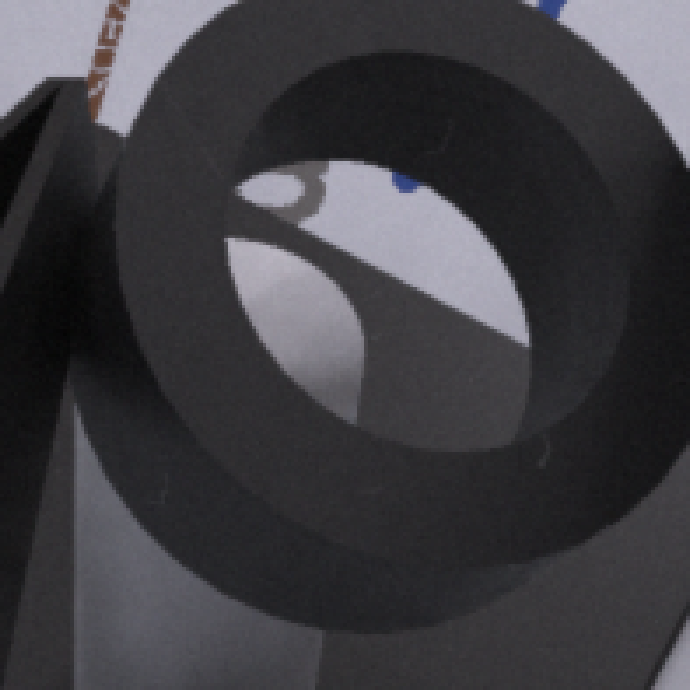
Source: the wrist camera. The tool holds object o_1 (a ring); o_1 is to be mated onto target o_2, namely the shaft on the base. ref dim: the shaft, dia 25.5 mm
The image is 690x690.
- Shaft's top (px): (221, 346)
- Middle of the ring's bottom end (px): (353, 334)
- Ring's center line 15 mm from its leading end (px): (411, 266)
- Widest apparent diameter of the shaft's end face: 289 px
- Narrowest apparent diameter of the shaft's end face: 229 px
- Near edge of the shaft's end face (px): (204, 467)
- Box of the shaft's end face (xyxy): [75, 238, 364, 468]
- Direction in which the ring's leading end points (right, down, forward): [-0.34, 0.52, 0.79]
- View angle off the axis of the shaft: 38.9°
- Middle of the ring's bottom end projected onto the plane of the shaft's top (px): (343, 401)

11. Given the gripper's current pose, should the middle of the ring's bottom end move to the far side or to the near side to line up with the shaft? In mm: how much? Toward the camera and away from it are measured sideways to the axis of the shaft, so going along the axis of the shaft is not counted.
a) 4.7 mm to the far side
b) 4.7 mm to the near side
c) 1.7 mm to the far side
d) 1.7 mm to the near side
a

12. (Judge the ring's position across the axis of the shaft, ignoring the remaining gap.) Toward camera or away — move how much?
4.7 mm away from the camera.

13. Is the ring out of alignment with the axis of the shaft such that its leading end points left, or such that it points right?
Left

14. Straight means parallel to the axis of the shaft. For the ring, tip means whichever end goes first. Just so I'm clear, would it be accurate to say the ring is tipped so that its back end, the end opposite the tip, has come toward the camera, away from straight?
Yes

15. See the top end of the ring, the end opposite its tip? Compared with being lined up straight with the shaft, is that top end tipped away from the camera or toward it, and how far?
Toward the camera, 17.2 degrees.
